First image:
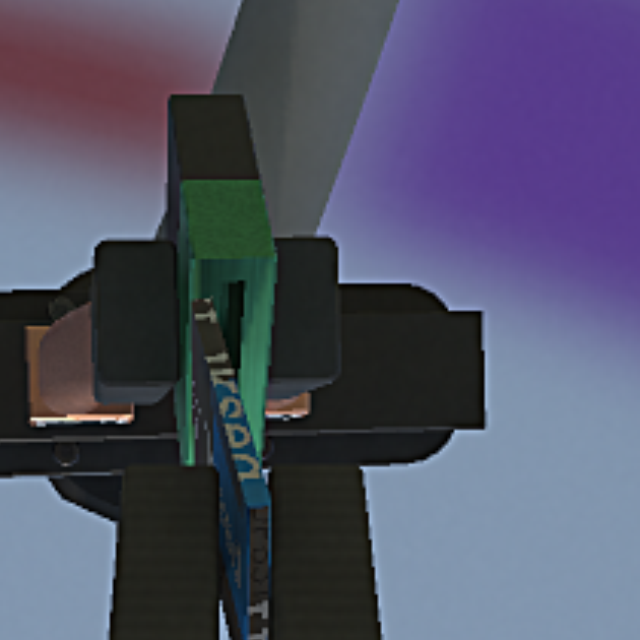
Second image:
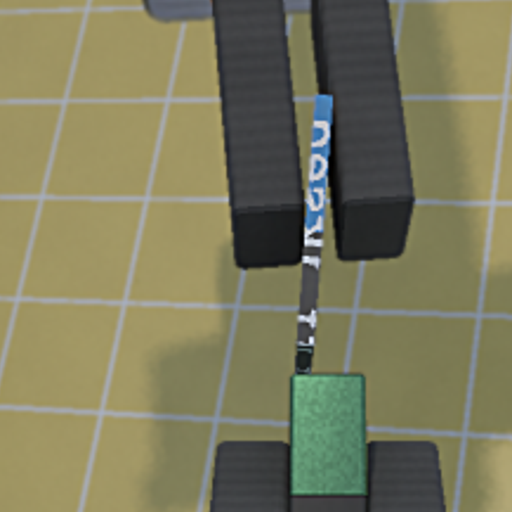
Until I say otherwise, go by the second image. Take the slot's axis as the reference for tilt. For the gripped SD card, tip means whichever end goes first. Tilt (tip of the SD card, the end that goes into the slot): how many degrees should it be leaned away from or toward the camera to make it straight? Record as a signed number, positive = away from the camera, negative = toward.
3°
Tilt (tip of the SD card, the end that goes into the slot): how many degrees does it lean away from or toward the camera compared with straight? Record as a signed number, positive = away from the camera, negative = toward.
-3°
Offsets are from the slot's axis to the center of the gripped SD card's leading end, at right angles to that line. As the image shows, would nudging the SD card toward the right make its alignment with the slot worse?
No
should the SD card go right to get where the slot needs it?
yes
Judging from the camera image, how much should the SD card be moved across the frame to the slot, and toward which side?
3.0 mm toward the right
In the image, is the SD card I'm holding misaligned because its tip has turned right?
No
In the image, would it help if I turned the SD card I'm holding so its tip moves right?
Yes
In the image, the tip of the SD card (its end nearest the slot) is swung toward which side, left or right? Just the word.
left
